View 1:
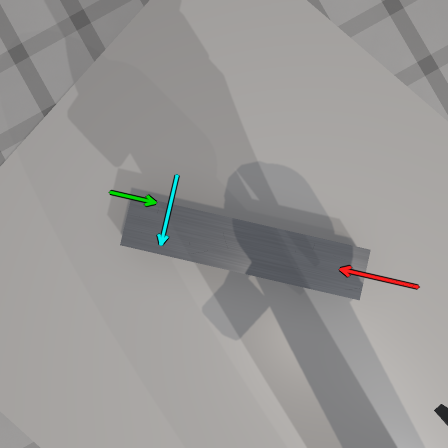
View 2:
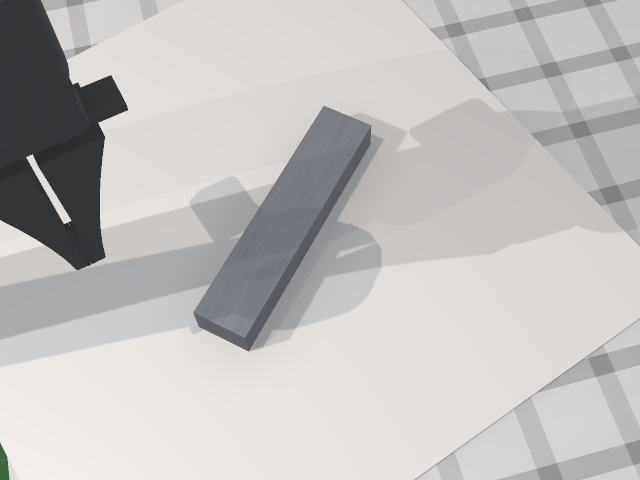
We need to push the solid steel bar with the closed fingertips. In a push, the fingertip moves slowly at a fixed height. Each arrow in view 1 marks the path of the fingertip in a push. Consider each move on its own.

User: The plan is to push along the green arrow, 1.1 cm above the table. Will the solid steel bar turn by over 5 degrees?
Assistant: No.

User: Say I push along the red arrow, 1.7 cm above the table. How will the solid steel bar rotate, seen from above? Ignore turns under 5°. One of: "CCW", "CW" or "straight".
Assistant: straight

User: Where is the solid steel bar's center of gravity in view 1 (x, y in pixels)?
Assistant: [244, 246]
